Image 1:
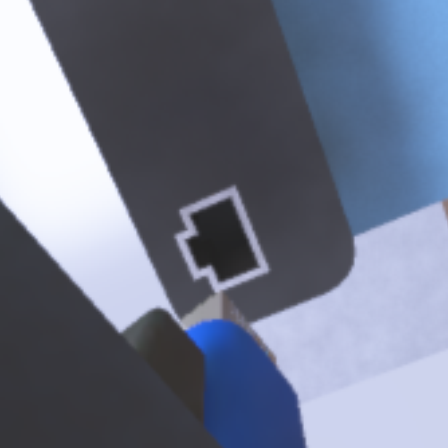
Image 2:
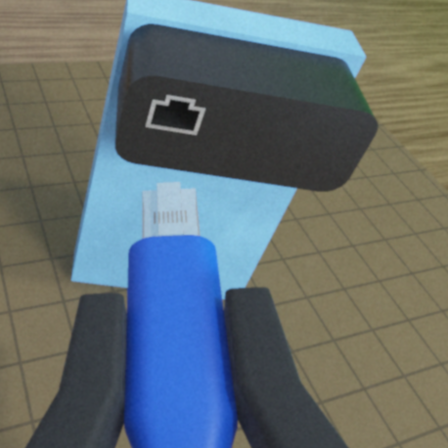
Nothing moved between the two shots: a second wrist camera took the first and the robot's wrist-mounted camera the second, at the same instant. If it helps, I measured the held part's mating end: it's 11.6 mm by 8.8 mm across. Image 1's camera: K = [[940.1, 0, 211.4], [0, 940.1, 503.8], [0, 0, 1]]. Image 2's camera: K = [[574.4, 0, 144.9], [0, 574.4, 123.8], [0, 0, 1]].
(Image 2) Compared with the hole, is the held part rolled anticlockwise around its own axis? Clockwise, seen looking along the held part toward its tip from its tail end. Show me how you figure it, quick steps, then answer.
Across its tip, its midline runs from (143, 200) to (195, 198)
Matched to the hole, that would run from (143, 195) to (194, 202)
So it's rolled about 15° anticlockwise
Final answer: Yes
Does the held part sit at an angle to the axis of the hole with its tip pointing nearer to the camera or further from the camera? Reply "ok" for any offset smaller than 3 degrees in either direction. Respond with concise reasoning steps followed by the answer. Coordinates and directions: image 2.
Tip at (169, 199)
50 mm back along its center line: (181, 434)
If it were straight, that would be at (181, 434)
The difference has a component of 0.0 px nearer to the camera
At about 2.86 px/mm, that's 0.0 / 2.86 = 0.0 mm
Its tail end leans asin(0.0 / 50) = 0° that way
Final answer: ok
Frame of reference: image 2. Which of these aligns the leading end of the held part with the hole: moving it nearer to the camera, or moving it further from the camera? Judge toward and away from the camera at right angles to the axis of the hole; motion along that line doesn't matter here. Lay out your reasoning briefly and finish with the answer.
Image 2: tip at (169, 199), hole at (175, 117)
Image 1: tip at (228, 337), hole at (224, 241)
Let g be the gap along the axis, d the offset away from image 2's camera, and s the offset to the right in image 2
s ≈ -2.6 mm
In image 2 it looks 18.0 mm out along the axis: 0.62 g + 0.79 d + 0.01 s = 18.0
In image 1 it looks 12.1 mm out along the axis: 0.28 g - 0.57 d - 0.77 s = 12.1
Solving: g = 31.8 mm, d = -2.1 mm
Final answer: Further
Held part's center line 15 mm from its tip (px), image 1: (230, 387)
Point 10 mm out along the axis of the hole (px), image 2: (176, 142)
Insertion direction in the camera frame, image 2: [0.00, -0.63, 0.78]
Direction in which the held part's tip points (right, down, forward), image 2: [0.00, -0.63, 0.78]
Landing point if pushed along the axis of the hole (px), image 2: (165, 112)
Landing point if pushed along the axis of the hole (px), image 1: (225, 261)
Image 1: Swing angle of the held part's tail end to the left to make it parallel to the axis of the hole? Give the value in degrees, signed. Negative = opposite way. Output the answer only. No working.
0
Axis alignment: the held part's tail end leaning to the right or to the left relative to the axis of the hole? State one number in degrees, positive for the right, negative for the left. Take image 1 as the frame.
0
